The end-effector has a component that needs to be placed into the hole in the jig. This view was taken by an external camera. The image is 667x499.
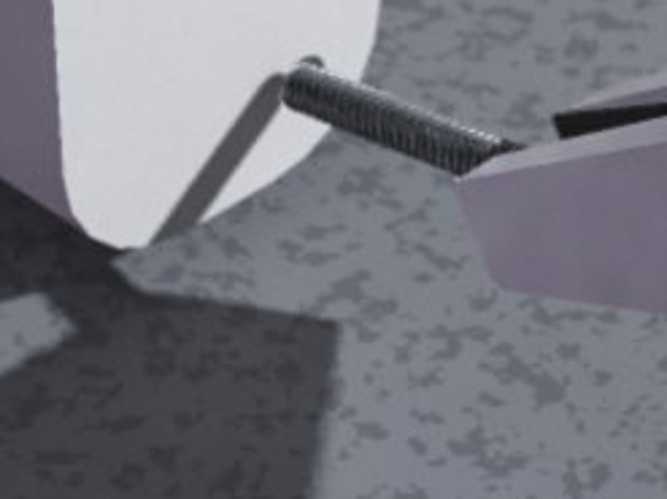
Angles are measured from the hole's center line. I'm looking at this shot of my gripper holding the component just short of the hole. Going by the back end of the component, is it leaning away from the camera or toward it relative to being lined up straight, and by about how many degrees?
Toward the camera, 5°
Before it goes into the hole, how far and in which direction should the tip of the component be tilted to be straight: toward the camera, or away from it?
5° toward the camera
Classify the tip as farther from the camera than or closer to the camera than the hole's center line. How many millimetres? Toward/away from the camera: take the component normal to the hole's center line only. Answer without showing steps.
2.7 mm closer
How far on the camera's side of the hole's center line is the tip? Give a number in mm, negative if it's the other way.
+2.7
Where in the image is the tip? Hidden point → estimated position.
(296, 85)
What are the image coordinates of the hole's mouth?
(302, 83)
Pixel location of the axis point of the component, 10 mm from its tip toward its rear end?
(394, 123)
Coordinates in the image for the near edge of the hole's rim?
(287, 73)
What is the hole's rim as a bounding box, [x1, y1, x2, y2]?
[280, 54, 325, 111]
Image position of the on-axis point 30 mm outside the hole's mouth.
(595, 259)
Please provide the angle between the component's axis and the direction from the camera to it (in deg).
51
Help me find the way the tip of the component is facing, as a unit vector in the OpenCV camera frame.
[-0.83, -0.32, 0.46]
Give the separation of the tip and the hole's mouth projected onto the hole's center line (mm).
1.5
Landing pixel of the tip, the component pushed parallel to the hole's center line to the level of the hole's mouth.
(283, 77)
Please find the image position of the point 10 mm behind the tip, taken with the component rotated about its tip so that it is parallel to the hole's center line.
(392, 142)
